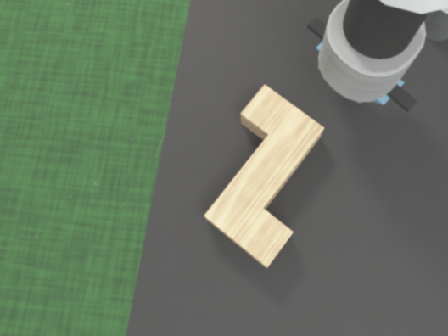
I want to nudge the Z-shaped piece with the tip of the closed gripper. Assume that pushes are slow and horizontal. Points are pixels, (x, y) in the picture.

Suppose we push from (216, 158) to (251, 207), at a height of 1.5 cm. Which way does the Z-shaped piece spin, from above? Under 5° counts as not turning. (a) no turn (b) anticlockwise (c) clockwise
b
